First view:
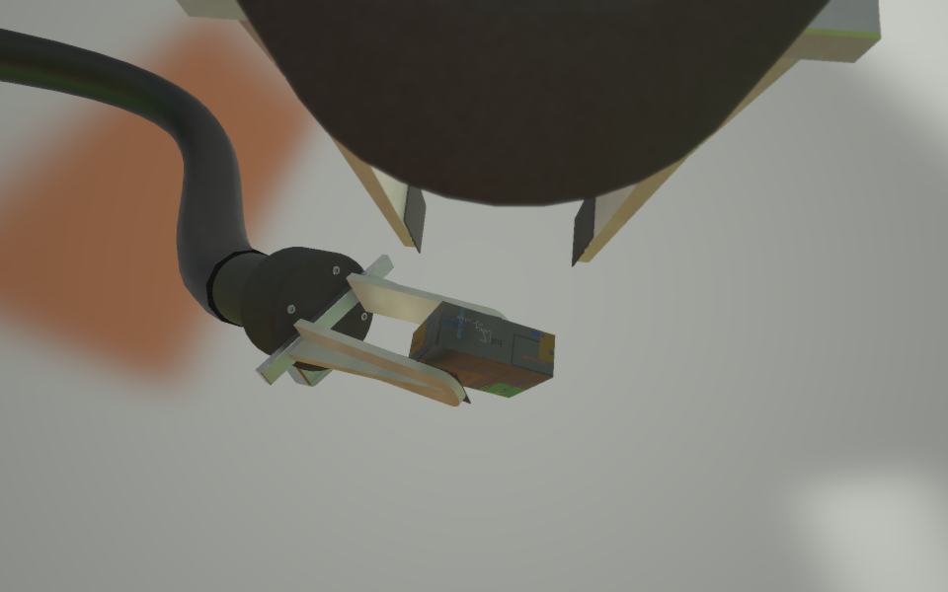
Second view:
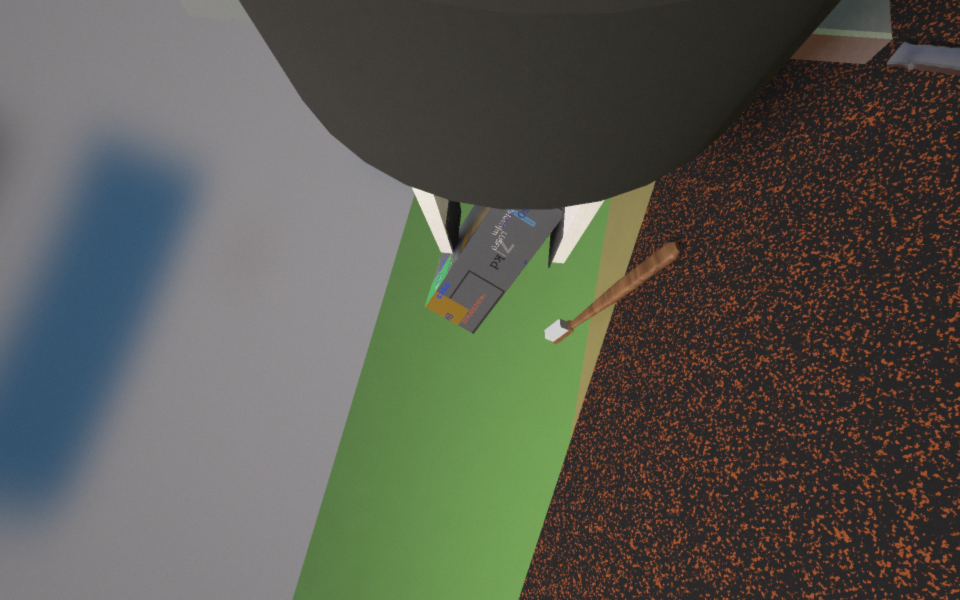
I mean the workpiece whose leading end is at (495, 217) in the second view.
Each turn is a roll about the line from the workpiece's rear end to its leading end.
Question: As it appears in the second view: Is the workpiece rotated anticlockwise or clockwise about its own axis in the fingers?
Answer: clockwise
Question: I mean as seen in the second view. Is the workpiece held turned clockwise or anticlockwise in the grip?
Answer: clockwise
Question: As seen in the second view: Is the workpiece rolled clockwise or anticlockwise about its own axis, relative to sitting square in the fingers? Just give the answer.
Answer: clockwise
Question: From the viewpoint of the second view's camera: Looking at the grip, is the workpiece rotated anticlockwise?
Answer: no
